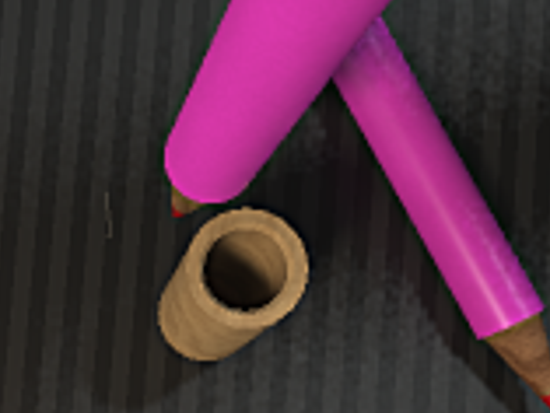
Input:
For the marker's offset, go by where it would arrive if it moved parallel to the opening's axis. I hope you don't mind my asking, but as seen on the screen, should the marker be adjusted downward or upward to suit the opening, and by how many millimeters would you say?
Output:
Downward, 10.0 mm
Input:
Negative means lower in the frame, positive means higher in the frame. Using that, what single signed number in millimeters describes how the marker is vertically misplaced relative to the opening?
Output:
+10.0 mm
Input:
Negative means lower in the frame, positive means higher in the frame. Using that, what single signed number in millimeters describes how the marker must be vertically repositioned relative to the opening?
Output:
-10.0 mm
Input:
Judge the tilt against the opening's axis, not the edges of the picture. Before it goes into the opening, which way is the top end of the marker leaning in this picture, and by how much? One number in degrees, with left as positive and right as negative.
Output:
-3°
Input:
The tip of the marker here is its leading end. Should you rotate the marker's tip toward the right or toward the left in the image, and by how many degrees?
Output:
Toward the right, 3°
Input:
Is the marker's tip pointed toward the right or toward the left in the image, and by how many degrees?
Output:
Toward the left, 3°
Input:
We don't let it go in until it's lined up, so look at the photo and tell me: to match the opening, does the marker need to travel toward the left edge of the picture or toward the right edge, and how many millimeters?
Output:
Toward the right edge, 15.0 mm
